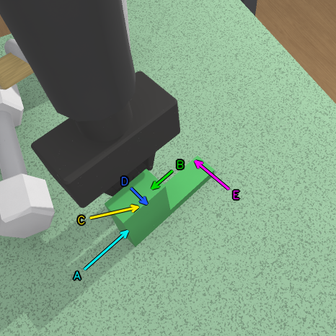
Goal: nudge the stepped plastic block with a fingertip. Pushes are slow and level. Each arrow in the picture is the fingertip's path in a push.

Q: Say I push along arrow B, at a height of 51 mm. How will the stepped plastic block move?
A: It slides along with almost no turn.
